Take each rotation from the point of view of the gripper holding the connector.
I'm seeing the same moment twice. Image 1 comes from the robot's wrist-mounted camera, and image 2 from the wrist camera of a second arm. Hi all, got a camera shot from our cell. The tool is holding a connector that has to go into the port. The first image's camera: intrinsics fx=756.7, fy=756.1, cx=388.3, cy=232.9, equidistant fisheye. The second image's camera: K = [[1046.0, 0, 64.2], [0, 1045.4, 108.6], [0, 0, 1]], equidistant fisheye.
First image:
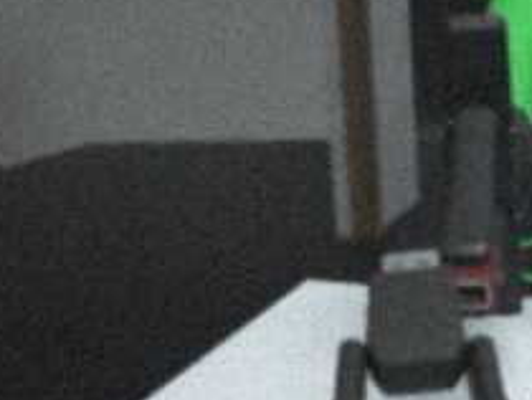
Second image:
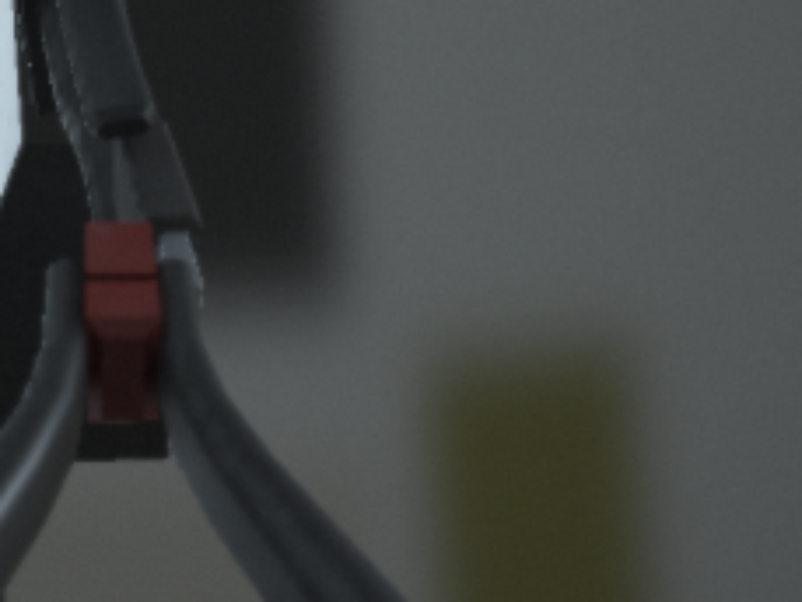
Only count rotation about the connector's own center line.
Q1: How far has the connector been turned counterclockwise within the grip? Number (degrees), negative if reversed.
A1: +5
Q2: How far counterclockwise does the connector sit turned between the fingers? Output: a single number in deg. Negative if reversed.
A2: +5
